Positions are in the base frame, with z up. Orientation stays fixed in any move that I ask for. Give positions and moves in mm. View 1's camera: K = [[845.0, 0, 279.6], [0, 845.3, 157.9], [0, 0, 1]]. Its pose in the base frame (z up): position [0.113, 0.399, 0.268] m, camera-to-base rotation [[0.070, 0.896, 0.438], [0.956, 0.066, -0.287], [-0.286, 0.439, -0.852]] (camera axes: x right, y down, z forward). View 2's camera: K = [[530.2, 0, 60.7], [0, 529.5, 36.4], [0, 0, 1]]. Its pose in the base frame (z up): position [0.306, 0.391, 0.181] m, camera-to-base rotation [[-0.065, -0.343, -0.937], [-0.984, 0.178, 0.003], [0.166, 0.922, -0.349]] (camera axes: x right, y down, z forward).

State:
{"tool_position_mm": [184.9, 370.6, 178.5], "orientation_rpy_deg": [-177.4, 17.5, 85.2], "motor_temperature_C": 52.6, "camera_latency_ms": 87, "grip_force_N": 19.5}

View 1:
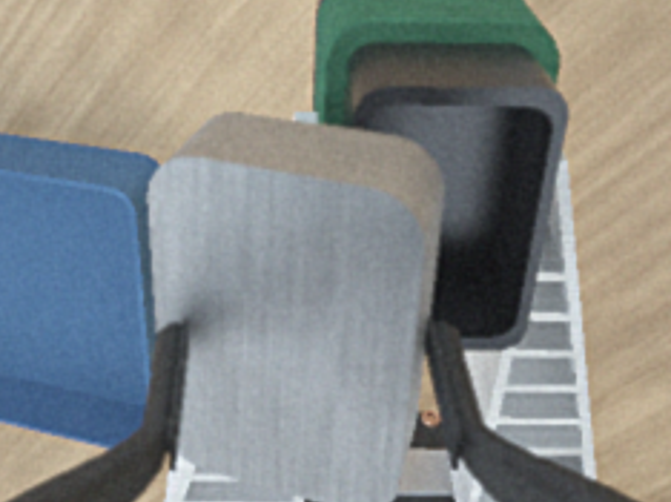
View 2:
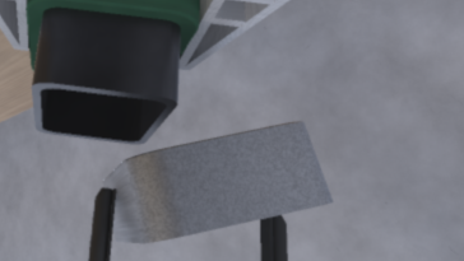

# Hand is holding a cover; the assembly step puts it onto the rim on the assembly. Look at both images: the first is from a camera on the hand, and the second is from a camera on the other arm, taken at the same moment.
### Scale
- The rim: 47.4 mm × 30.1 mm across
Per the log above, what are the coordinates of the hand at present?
[184.9, 370.6, 178.5]
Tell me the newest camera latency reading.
87 ms
